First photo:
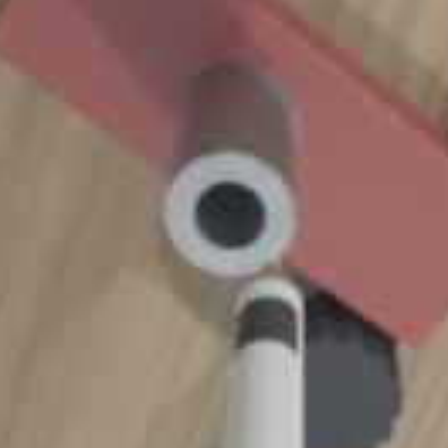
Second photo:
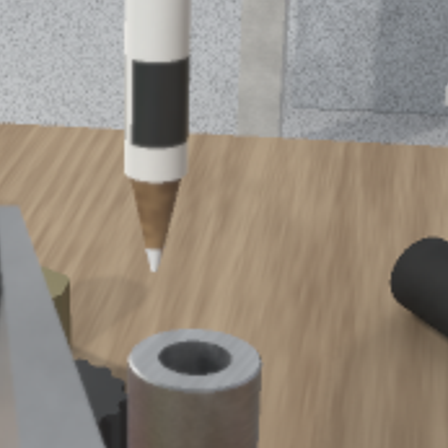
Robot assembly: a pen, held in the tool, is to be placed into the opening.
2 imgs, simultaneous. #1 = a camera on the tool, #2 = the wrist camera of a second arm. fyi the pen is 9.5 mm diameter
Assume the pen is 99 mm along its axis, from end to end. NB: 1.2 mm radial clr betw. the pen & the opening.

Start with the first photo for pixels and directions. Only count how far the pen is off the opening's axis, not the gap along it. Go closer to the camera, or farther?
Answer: Farther.

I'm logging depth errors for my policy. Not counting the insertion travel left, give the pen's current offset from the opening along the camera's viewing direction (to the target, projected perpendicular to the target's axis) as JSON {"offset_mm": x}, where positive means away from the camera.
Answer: {"offset_mm": -1.6}

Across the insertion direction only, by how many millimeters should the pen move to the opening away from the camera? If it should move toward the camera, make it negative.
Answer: +1.6 mm

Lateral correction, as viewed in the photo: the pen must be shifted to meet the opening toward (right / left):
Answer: Left
